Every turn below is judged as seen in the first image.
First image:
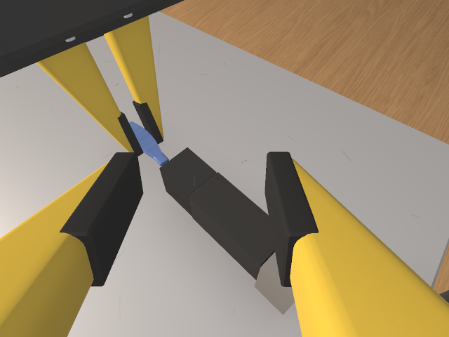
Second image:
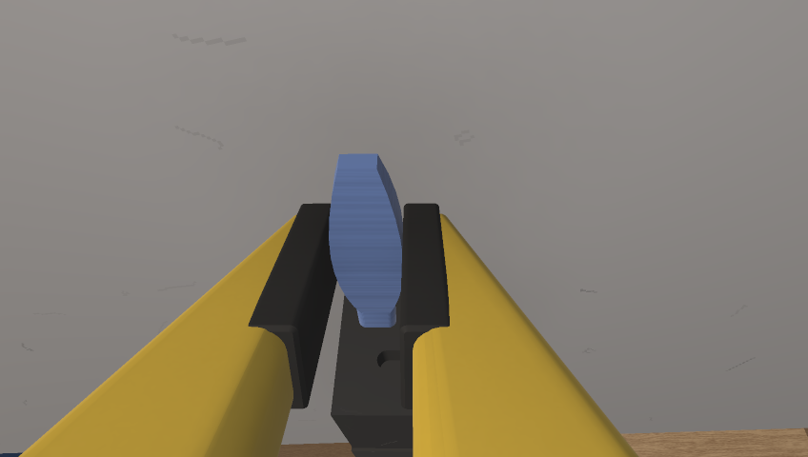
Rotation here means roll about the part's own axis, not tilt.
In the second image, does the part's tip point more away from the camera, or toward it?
Away
